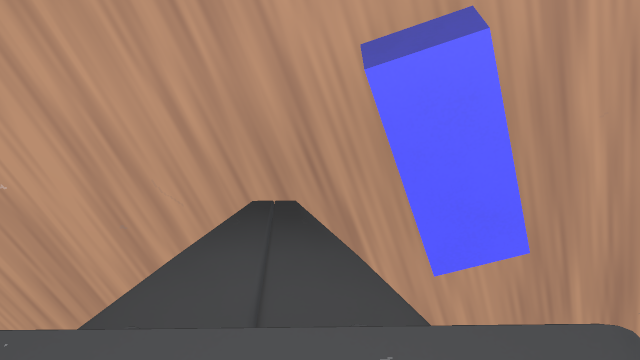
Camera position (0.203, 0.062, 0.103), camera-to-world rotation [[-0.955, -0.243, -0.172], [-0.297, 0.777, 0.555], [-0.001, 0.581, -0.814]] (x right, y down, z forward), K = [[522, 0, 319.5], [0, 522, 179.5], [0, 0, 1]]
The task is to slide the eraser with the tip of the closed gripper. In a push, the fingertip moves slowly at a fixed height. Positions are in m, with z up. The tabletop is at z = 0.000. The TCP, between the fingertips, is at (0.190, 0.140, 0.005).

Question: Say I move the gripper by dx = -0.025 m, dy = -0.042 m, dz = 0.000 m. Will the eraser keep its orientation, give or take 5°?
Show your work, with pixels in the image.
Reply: The push goes from (274, 205) to (443, 80).
In the image, it goes mostly right.
The center of mass is at (451, 156).
The push's line passes above the center of mass.
Pushing right, above the center of mass, turns it clockwise.
Answer: No

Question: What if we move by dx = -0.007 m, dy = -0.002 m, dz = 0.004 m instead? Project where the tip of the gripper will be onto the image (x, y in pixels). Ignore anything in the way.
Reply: (305, 217)
